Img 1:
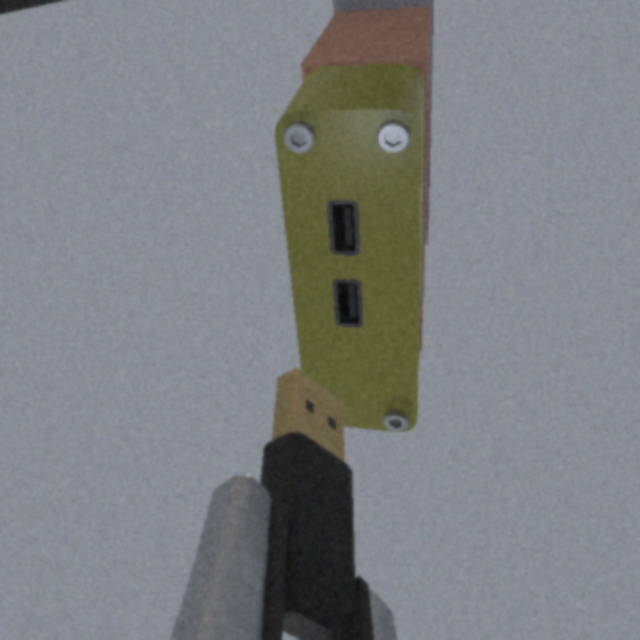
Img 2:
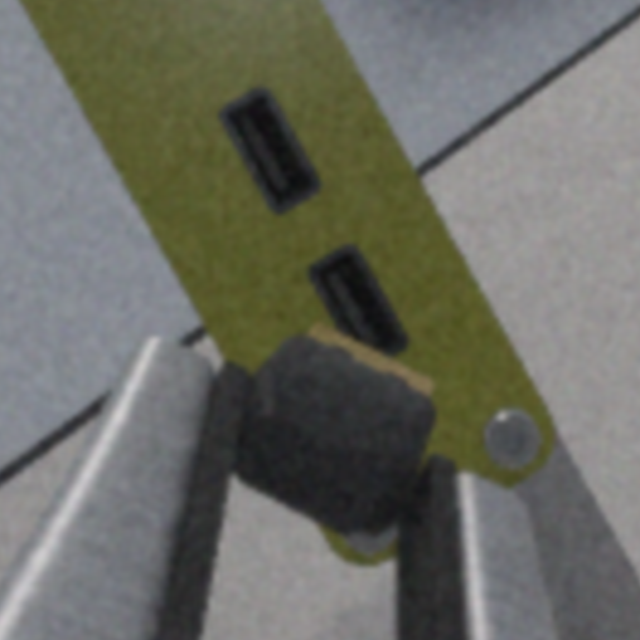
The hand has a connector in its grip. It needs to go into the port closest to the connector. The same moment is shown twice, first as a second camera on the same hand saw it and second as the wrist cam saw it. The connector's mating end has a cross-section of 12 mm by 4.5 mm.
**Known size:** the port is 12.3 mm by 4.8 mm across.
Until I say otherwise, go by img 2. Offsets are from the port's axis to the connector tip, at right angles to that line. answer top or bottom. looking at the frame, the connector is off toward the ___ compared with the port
top
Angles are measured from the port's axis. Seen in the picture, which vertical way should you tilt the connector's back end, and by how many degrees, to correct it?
Down, 3°
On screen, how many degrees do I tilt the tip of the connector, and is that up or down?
3°, up
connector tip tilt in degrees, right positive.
11
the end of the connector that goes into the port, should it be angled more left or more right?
left
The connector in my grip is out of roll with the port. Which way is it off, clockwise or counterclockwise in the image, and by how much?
Counterclockwise, by 36°.
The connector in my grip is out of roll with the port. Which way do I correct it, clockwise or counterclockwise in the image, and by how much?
Clockwise, by 36°.
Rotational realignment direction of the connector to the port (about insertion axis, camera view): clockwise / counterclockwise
clockwise
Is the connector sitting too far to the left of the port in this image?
Yes
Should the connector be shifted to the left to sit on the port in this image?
No
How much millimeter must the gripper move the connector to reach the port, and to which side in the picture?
2 mm to the right
